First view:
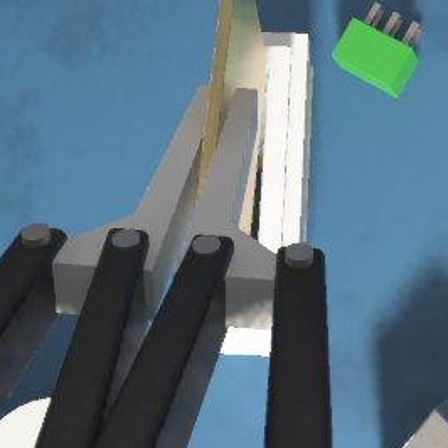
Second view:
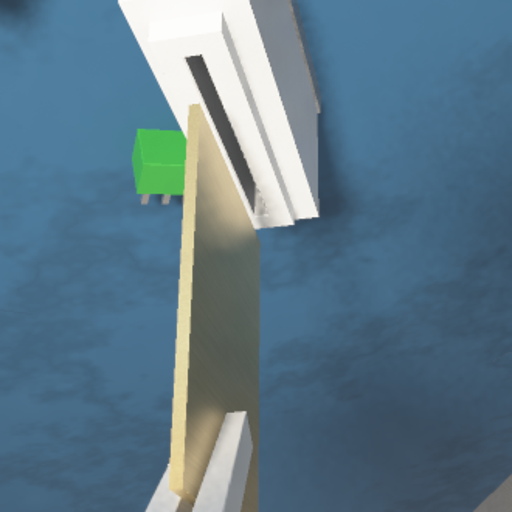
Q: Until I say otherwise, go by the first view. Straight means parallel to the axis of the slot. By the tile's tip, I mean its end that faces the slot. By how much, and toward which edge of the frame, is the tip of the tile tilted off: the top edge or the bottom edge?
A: 3° toward the bottom edge
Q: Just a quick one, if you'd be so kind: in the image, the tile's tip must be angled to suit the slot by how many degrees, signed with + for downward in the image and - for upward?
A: -3°
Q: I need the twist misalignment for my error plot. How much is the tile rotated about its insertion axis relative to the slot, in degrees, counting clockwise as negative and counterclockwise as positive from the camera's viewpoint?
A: -2°
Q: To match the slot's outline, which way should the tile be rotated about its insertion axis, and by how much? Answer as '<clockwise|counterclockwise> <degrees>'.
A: counterclockwise 2
